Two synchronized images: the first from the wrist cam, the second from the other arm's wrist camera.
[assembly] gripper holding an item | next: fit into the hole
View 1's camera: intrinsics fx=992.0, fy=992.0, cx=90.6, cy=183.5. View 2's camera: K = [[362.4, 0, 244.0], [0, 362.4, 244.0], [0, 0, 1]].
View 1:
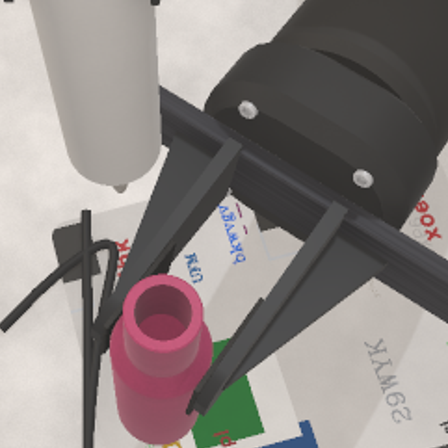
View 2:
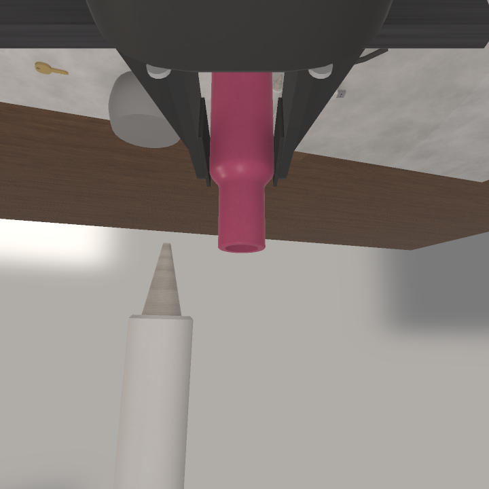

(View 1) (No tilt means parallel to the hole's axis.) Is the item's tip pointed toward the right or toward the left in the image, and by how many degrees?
Toward the right, 2.0°

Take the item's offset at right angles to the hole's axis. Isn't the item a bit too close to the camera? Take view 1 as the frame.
No

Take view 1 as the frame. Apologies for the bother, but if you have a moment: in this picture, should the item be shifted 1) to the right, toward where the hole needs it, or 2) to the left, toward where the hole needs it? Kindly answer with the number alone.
1

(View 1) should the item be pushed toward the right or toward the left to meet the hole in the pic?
toward the right
